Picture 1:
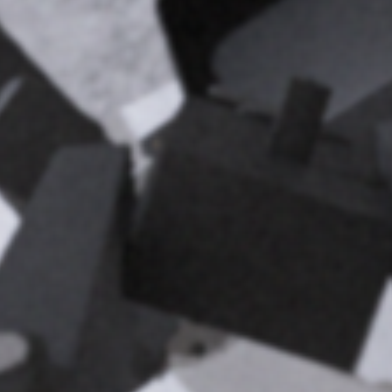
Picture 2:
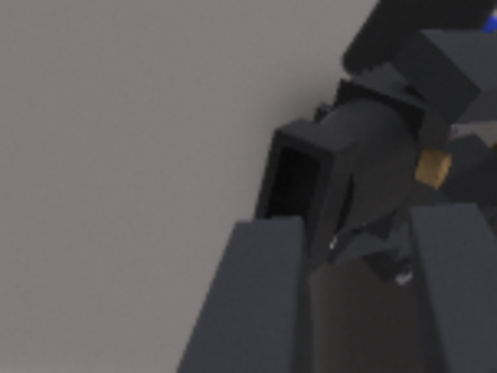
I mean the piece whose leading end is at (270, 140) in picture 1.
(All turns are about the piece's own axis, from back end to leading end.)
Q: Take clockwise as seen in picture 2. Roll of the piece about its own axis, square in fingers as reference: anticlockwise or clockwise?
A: anticlockwise
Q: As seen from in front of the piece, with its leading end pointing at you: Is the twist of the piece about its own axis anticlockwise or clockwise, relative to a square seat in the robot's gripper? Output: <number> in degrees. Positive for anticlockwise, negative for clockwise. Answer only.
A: 23
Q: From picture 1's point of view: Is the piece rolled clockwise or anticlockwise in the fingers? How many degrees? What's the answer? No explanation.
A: clockwise, 23°
